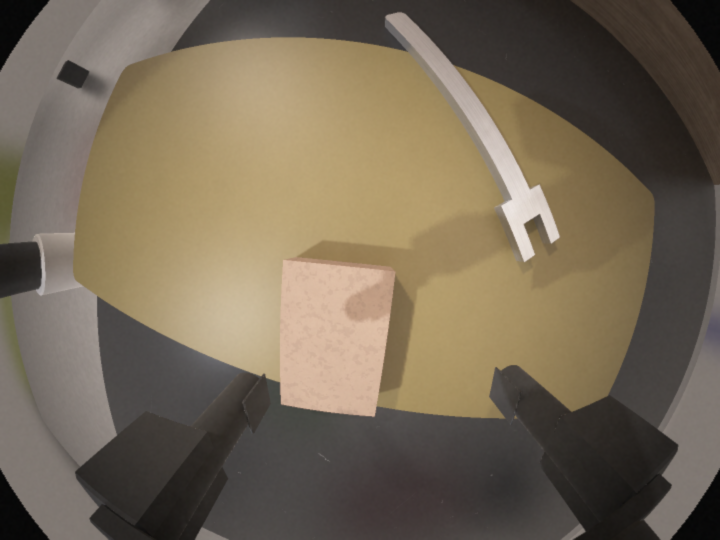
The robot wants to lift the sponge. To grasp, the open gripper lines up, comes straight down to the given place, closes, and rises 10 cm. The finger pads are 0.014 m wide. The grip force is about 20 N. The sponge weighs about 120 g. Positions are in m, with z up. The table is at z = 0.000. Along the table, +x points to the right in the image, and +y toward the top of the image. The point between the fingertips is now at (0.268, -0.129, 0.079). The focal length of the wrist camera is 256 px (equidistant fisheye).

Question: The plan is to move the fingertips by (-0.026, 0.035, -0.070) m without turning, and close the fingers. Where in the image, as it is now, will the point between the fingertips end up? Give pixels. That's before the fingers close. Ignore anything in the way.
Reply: (332, 273)

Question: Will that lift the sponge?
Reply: Yes

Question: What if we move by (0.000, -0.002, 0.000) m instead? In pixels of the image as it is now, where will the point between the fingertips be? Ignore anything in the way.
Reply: (382, 398)

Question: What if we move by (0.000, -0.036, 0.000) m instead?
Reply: (379, 458)

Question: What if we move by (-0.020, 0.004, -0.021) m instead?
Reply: (333, 358)

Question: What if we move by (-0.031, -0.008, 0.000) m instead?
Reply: (301, 408)
